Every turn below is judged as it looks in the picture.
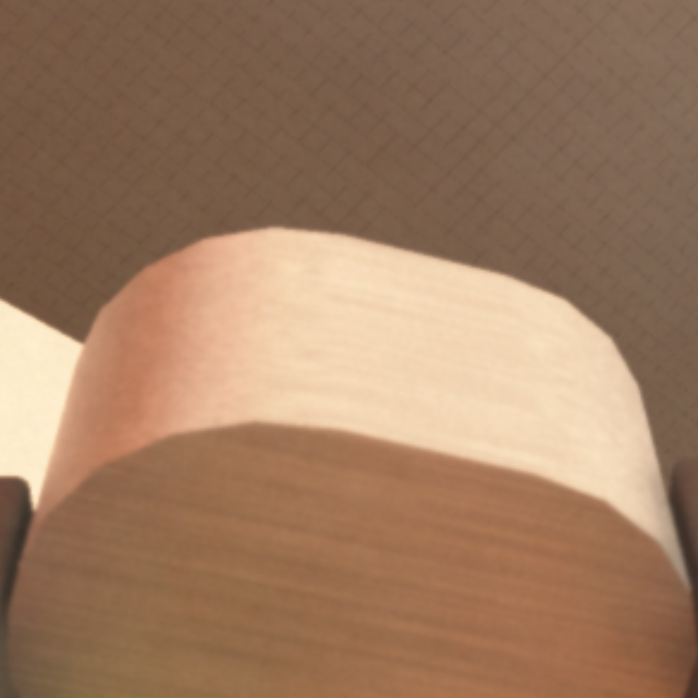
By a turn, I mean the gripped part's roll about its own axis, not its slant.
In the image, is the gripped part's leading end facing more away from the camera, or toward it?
Away
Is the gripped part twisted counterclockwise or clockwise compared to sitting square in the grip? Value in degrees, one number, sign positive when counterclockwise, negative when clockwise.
-17
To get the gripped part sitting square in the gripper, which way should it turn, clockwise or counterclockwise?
Counterclockwise
